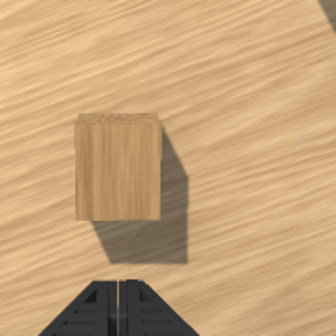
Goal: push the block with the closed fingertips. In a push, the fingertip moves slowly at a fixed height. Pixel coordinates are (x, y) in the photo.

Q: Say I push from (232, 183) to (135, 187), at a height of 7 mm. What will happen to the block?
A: It slides, and turns clockwise by about 20° (seen from above).

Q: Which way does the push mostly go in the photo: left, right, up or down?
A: left
